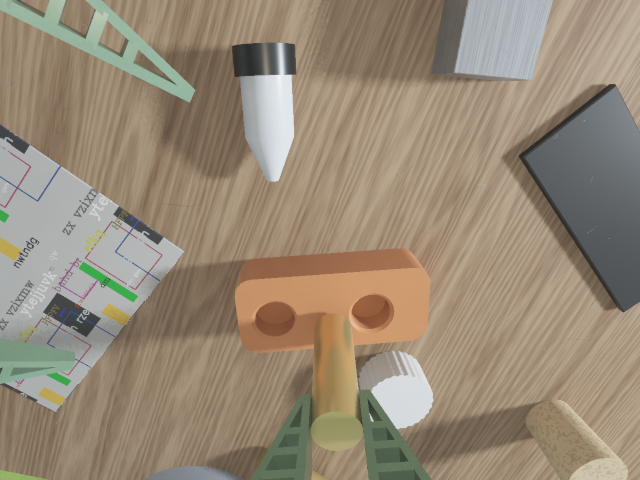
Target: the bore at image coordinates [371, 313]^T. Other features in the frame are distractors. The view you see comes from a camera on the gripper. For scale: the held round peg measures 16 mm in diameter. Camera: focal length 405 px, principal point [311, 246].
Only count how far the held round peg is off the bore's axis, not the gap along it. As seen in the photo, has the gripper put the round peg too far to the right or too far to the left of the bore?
It has put it too far to the left.

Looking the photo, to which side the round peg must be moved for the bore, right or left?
Right

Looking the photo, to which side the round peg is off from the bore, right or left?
Left

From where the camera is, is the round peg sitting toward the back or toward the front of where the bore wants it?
back

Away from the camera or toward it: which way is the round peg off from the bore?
away

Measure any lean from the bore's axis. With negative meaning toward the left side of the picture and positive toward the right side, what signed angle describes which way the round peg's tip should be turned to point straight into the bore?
-5°

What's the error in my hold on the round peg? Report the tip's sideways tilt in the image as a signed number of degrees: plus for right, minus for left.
5°
